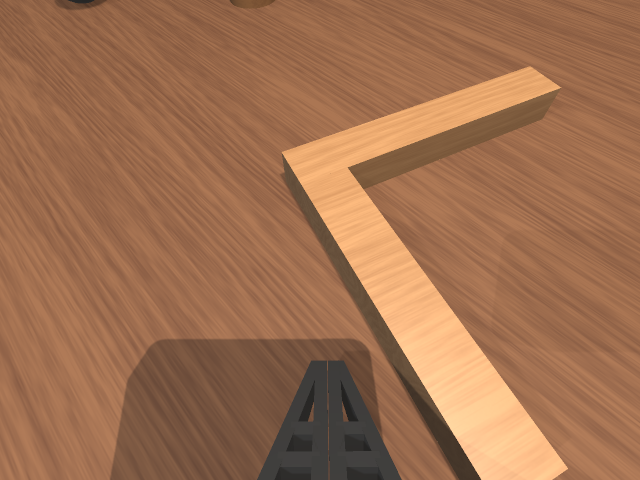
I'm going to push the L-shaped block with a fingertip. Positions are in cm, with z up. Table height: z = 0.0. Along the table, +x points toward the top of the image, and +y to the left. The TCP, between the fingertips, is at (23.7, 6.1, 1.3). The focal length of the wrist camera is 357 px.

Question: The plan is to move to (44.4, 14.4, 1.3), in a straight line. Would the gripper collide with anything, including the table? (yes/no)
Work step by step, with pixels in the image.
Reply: Path of the gripper's tip: (327, 365) to (189, 20)
Height above the table: 1.3 cm to 1.3 cm
Nothing is in the way.
Answer: no
